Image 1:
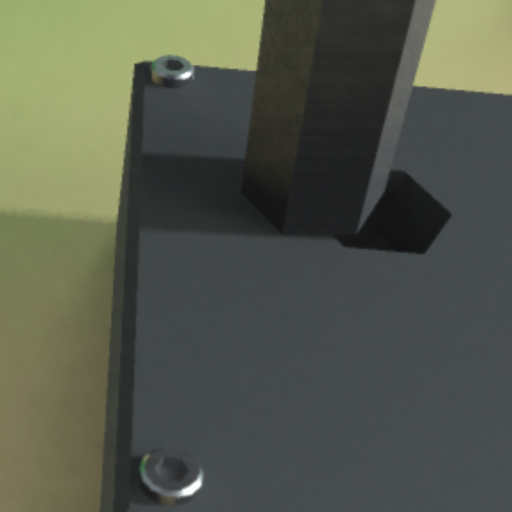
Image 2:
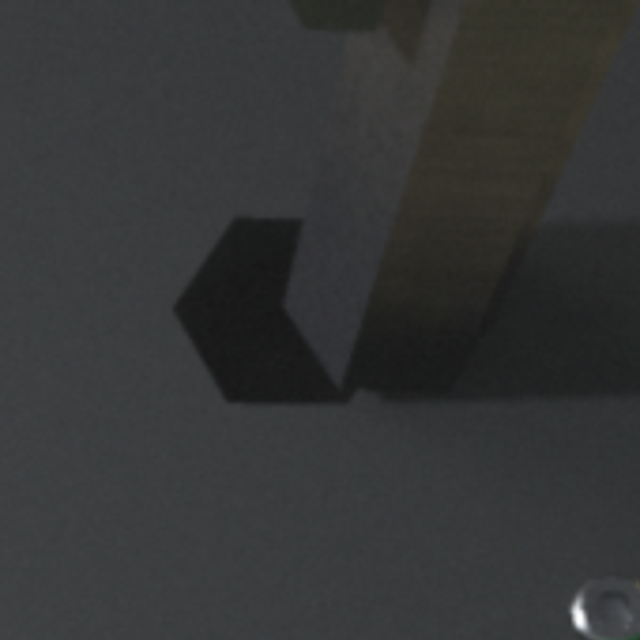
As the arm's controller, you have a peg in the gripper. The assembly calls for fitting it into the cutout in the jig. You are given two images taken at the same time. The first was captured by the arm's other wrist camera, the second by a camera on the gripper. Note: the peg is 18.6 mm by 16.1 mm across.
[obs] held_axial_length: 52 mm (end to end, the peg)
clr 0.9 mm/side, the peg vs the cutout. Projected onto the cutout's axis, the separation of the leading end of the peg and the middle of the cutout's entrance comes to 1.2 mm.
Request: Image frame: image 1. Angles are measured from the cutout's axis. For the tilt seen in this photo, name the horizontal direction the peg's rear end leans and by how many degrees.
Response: Left, 4°
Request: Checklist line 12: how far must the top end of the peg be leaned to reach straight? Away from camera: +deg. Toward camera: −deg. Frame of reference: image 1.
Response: 6°
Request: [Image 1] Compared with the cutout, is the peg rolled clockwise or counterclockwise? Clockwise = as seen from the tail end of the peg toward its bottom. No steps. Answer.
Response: counterclockwise
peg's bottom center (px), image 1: (312, 192)
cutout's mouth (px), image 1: (375, 207)
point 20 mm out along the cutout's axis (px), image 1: (425, 65)
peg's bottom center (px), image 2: (391, 308)
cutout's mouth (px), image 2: (289, 310)
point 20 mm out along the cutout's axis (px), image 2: (306, 164)
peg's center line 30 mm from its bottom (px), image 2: (484, 39)
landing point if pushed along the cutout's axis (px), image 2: (389, 315)
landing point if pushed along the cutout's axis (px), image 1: (310, 199)
